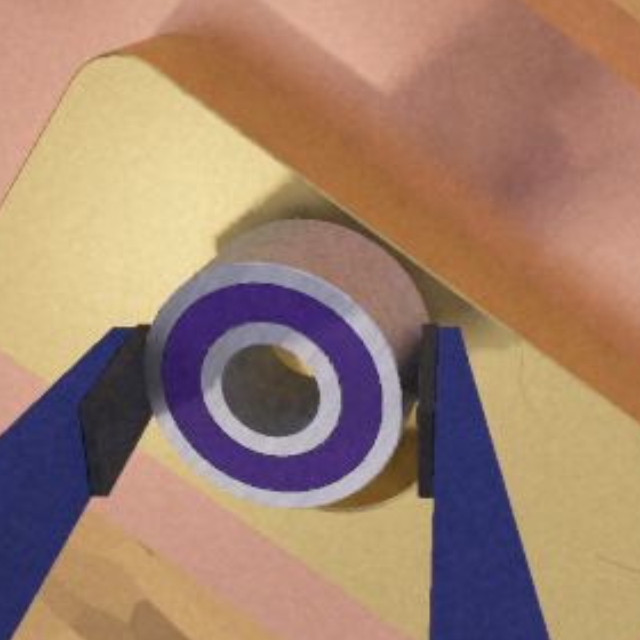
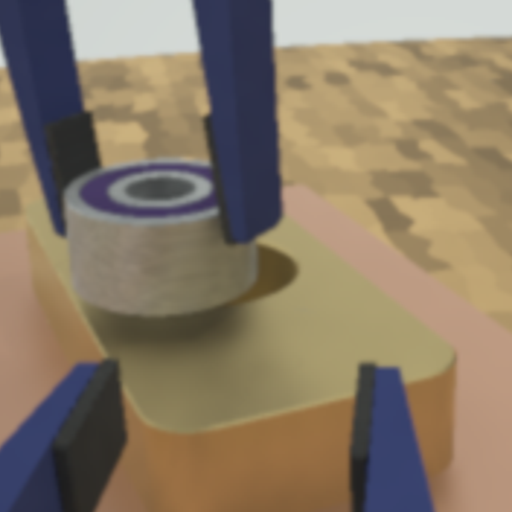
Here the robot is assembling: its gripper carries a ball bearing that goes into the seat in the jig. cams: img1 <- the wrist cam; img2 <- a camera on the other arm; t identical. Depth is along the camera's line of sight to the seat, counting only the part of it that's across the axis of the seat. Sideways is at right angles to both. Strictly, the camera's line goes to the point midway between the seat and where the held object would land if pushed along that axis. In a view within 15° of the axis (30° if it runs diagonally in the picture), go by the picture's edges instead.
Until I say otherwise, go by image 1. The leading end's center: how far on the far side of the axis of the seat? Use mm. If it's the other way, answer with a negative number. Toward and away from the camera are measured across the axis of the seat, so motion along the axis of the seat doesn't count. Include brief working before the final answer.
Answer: Image 1: leading end at (312, 334), seat at (328, 409)
Image 2: leading end at (164, 273), seat at (208, 269)
Let g be the gap along the axis, d the offset away from image 1's camera, and s the offset to the right in image 1
s ≈ -8.6 mm
In image 1 it looks -9.0 mm out along the axis: 0.55 g + 0.83 d + 0.04 s = -9.0
In image 2 it looks -0.4 mm out along the axis: 0.92 g + 0.15 d + 0.35 s = -0.4
Solving: g = 5.1 mm, d = -13.8 mm
Answer: -13.8
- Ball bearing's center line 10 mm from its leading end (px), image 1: (291, 362)
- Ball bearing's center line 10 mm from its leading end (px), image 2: (161, 229)
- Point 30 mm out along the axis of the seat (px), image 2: (201, 139)
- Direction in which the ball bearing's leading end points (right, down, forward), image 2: [-0.04, 0.93, 0.38]
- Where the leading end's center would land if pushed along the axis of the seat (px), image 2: (165, 296)
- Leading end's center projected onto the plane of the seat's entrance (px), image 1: (321, 321)
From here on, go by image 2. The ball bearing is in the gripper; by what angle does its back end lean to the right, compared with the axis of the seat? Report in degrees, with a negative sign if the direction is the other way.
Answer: +1
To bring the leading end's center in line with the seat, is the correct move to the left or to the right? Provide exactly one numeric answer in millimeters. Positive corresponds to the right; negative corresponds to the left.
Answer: +9.7
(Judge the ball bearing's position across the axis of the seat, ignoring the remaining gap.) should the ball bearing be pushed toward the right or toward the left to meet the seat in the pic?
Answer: toward the right
